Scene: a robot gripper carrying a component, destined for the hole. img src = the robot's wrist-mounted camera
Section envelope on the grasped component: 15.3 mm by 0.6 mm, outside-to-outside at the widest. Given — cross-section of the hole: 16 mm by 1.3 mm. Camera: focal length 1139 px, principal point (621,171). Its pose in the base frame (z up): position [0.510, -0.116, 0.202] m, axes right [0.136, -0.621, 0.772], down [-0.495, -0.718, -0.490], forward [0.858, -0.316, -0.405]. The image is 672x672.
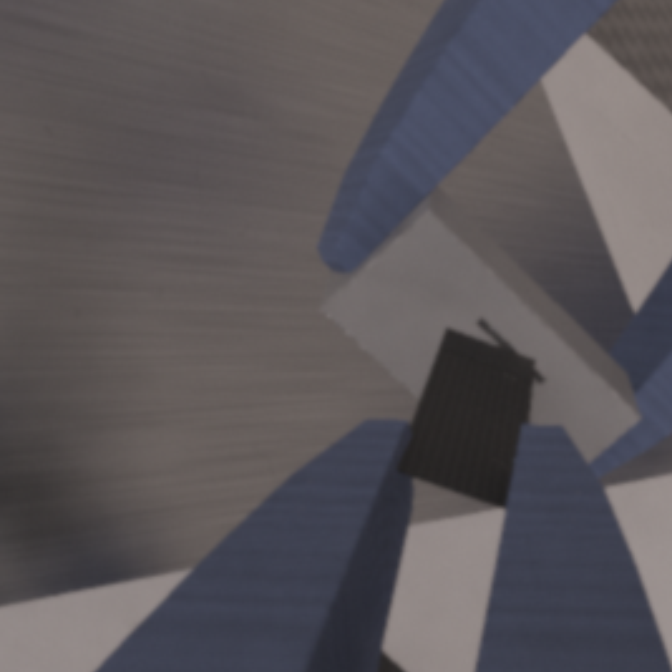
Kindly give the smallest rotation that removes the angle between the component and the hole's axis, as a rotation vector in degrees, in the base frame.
[3, 0, 8]
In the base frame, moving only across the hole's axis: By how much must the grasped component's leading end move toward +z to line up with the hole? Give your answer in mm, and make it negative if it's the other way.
-0.5
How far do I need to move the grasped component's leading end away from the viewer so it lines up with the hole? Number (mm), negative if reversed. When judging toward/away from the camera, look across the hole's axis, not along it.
5.5
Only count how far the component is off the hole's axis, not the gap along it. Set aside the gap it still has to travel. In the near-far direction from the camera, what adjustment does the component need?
Move it farther from the camera.
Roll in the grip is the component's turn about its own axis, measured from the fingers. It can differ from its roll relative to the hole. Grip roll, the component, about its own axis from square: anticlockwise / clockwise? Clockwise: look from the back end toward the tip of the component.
clockwise
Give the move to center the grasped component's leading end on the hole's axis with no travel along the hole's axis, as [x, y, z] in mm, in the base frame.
[-0.3, -6.4, -0.5]
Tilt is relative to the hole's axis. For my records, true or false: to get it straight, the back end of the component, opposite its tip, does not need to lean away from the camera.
False
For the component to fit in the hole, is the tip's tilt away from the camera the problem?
Yes
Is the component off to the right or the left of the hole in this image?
The left
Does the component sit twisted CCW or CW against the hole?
It sits twisted 27° CCW.
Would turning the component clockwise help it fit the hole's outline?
Yes.
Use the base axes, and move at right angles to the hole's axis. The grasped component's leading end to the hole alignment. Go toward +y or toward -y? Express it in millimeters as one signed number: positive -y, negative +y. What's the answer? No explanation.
6.4
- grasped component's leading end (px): (490,345)
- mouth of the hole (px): (511,352)
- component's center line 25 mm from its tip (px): (477,401)
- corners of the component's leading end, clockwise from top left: (446,327), (535,359), (534,363), (445,330)
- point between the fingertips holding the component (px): (467,461)
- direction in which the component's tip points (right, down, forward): [-0.04, -0.17, 0.99]
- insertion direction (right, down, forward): [-0.14, -0.27, 0.95]
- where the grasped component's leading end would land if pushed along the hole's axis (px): (489,324)
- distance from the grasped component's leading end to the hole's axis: 6.4 mm
